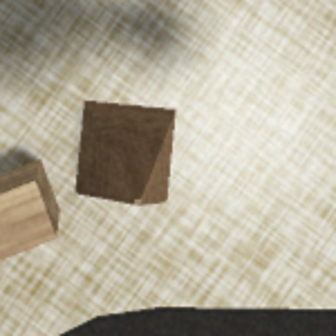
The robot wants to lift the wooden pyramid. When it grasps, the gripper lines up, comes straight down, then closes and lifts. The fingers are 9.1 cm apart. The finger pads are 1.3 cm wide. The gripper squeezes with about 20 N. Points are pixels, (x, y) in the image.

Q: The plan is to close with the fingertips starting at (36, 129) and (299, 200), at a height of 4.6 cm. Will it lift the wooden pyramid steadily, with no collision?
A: Yes
